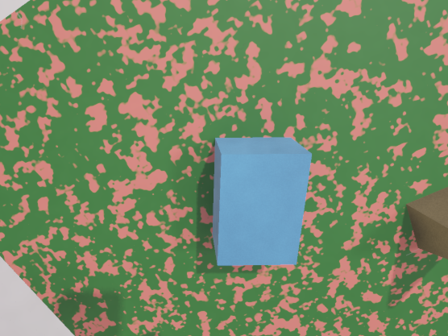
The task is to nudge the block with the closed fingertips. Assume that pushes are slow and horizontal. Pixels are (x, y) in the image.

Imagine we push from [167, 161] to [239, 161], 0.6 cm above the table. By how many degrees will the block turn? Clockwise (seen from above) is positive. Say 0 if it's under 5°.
42

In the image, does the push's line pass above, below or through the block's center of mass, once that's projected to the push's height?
Above it

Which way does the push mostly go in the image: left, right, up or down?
right
